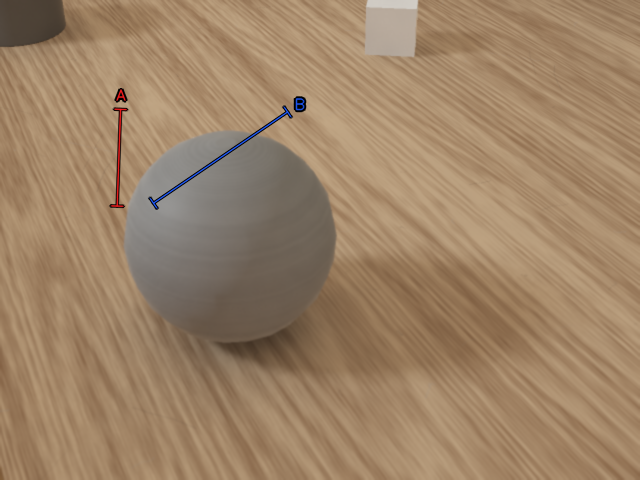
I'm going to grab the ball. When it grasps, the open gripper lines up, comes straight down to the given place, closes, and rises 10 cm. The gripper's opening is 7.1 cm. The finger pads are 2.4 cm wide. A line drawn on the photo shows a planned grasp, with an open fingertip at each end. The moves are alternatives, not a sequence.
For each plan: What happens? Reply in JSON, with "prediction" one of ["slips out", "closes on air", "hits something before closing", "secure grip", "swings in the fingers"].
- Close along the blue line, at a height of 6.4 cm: {"prediction": "slips out"}
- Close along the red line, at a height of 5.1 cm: {"prediction": "hits something before closing"}
